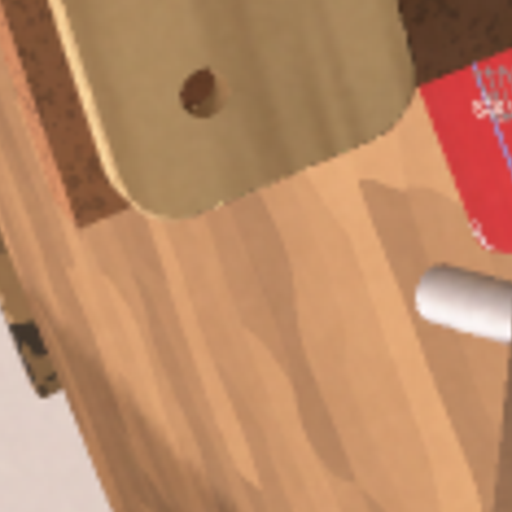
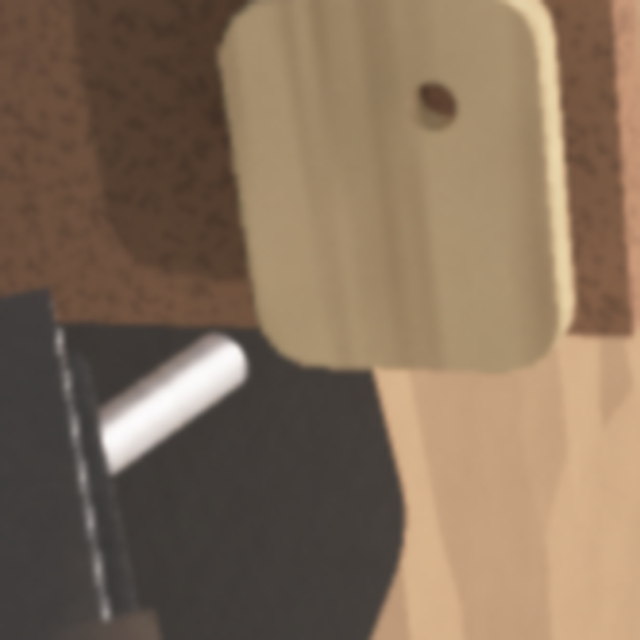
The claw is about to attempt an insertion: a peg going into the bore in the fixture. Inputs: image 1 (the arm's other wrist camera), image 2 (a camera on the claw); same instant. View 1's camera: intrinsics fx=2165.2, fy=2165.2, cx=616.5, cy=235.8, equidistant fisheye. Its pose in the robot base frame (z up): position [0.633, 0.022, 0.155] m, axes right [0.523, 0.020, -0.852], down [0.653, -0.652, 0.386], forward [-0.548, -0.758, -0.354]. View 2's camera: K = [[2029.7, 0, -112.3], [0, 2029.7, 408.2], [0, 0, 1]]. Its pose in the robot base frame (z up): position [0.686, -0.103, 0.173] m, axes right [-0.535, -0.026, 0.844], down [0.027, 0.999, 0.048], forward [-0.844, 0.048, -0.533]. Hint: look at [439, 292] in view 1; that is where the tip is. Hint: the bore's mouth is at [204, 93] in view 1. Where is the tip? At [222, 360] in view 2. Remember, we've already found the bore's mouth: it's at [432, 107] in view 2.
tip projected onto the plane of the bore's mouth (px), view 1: [197, 96]
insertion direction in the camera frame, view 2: [0.49, -0.45, 0.74]
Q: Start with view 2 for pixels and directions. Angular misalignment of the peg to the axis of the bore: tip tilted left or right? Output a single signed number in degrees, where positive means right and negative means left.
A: 16
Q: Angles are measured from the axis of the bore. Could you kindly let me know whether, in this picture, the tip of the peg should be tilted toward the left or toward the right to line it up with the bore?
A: The tip should be tilted toward the left.
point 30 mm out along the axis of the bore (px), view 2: [327, 227]
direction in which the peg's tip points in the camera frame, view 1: [-0.70, -0.16, 0.70]
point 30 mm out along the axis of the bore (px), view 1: [318, 185]
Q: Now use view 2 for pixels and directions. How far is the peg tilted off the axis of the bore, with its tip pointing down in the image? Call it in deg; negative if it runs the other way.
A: -6
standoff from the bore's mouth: 5.6 cm
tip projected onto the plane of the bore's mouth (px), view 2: [439, 106]
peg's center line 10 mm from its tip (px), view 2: [136, 419]
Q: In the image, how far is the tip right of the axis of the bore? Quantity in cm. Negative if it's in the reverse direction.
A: 0.1
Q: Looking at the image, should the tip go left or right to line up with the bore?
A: left
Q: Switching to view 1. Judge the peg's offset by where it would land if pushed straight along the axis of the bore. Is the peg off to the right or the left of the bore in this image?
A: The left
